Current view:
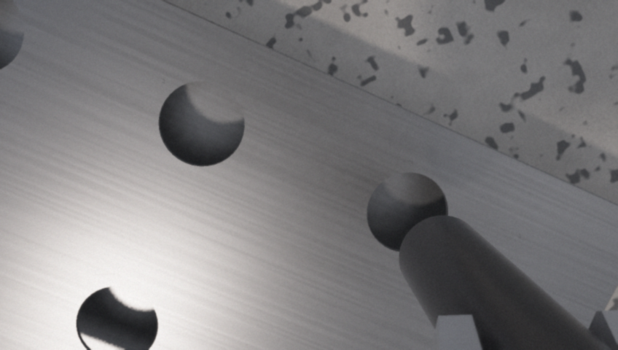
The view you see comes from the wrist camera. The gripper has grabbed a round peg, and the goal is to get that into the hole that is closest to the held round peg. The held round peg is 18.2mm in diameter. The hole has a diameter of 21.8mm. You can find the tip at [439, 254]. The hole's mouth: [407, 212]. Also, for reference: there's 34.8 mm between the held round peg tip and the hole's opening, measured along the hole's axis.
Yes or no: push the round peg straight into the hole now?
Yes. It's lined up and straight, so guide it straight in.
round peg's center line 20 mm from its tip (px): [464, 285]
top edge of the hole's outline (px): [408, 172]
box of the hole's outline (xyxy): [366, 172, 448, 252]
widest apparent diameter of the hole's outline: 82 px
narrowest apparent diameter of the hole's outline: 78 px
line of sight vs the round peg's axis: 22°
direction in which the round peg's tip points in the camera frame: [-0.06, -0.18, 0.98]
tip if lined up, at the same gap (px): [439, 250]
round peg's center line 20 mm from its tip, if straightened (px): [464, 285]
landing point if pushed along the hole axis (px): [407, 215]
